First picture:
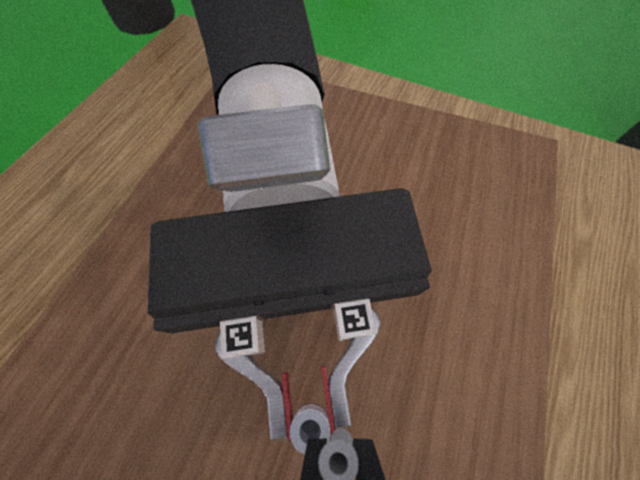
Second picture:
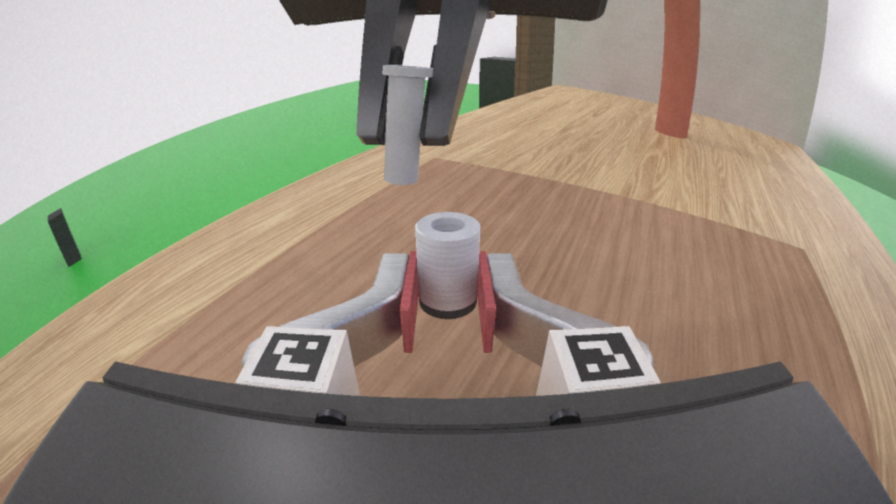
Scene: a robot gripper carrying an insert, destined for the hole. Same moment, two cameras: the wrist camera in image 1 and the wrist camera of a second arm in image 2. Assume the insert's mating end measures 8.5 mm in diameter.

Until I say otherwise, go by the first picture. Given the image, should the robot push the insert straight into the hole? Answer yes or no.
No. Tilt the insert's tail end 5.6° right, pivoting on its leading end. Shift the insert 12.1 mm left and 1.4 mm up in the image. Then guide it straight in.
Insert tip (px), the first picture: (341, 441)
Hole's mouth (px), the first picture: (310, 432)
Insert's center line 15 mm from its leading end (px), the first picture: (340, 452)
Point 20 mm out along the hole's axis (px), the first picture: (308, 442)
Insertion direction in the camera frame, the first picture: [0.00, 0.38, 0.93]
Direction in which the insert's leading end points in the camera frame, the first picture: [0.10, 0.37, 0.93]
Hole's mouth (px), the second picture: (447, 224)
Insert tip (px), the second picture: (400, 179)
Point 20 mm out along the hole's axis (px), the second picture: (447, 147)
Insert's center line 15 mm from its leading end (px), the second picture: (404, 120)
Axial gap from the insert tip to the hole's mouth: 11.1 mm
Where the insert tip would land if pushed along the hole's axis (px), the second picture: (403, 219)
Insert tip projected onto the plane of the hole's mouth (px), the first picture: (339, 435)
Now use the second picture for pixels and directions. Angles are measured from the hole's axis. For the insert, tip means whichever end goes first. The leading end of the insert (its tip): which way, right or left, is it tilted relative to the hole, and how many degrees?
Left, 5.6°
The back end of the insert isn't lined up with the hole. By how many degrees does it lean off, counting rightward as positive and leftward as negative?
+5.6°
